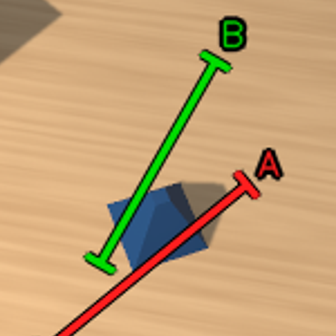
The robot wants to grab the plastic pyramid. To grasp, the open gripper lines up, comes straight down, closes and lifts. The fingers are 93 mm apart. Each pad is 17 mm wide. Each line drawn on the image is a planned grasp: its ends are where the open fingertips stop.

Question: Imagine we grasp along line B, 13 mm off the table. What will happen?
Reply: It slips out of the fingers as they lift.
